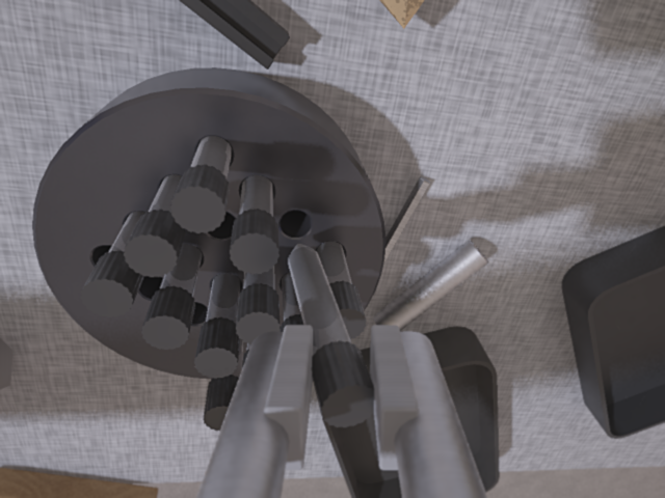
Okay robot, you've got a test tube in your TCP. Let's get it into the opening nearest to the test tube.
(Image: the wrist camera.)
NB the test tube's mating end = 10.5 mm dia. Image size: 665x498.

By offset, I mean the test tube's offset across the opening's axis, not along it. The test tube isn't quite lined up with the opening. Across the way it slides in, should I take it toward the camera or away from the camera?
toward
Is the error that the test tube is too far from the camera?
Yes
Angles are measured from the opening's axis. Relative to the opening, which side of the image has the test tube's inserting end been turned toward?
Left
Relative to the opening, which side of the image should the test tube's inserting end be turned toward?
Right
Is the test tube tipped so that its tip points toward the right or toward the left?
Its tip points toward the left.
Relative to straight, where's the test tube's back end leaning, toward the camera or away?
It's leaning toward the camera.
